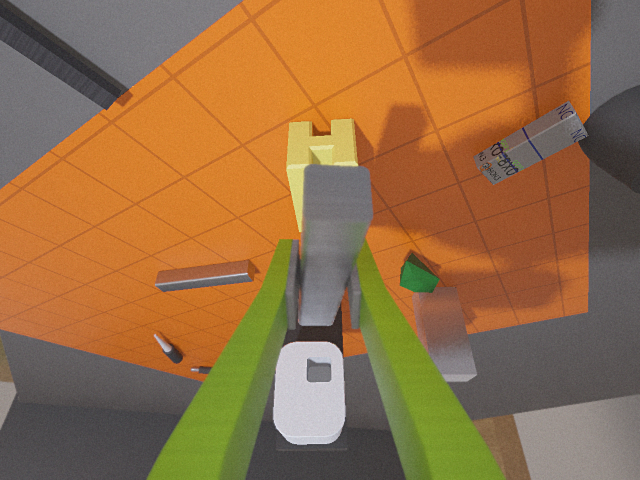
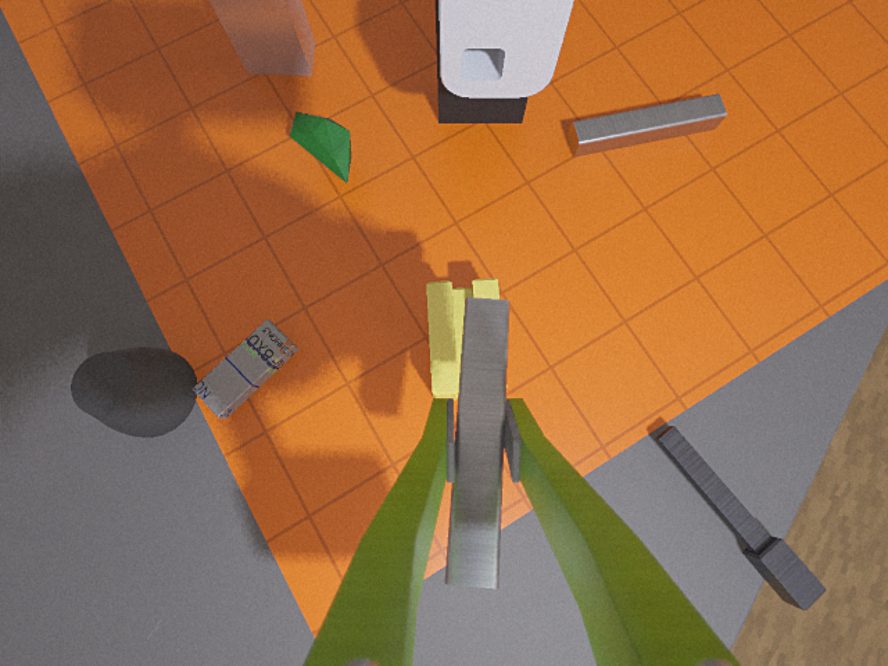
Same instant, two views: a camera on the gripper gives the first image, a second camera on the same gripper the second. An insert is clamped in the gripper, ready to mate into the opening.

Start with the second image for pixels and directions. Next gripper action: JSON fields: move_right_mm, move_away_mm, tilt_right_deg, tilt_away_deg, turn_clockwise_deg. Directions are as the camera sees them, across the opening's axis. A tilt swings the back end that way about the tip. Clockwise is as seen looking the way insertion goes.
{"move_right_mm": 0.1, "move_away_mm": -0.7, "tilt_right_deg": 4, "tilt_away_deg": 7, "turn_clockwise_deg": 0}
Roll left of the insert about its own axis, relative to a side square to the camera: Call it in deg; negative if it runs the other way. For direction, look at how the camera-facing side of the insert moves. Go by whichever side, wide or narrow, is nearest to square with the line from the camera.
-3
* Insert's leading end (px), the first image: [315, 308]
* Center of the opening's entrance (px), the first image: [319, 369]
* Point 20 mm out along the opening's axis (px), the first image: [318, 359]
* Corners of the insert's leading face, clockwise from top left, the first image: [298, 291], [332, 292], [333, 325], [298, 325]
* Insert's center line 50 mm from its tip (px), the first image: [326, 251]
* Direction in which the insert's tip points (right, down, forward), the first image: [-0.07, 0.45, 0.89]
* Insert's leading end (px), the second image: [486, 307]
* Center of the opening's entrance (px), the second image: [482, 65]
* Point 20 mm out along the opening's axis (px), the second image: [483, 117]
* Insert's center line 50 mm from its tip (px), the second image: [476, 477]
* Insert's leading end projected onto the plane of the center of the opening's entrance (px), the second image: [482, 66]
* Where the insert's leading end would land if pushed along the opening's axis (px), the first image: [319, 368]
